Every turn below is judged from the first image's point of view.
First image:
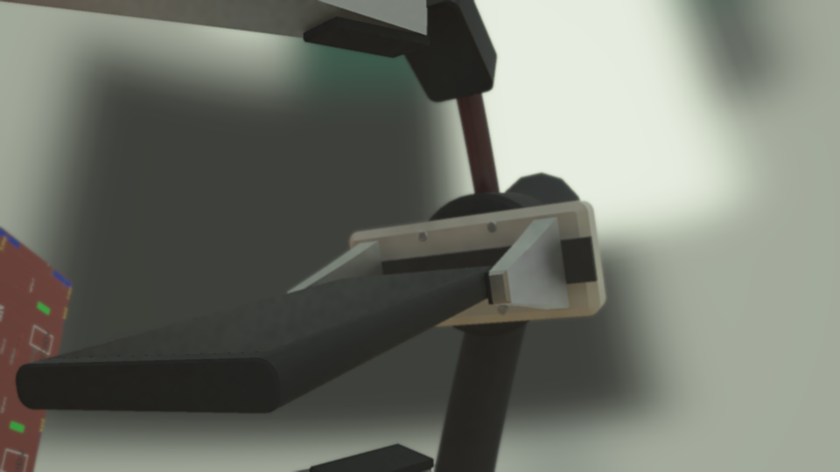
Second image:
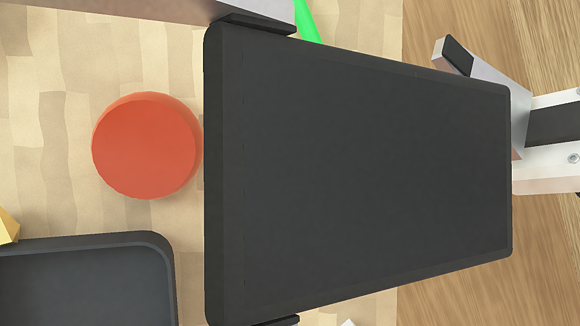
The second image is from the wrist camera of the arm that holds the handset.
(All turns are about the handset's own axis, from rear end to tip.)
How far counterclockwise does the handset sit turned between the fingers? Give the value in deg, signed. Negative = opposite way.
-1
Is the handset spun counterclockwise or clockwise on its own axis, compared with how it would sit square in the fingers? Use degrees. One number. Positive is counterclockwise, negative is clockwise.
-1
